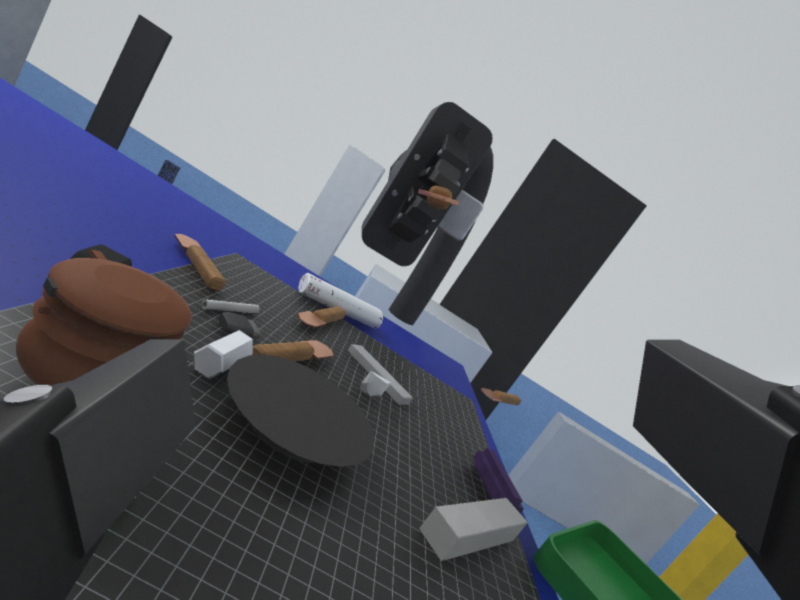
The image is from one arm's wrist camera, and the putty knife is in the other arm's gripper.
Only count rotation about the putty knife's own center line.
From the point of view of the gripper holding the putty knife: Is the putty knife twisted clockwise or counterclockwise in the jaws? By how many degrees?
clockwise, 15°
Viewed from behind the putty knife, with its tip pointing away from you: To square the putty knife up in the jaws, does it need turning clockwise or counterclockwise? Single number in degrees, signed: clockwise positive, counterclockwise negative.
-15
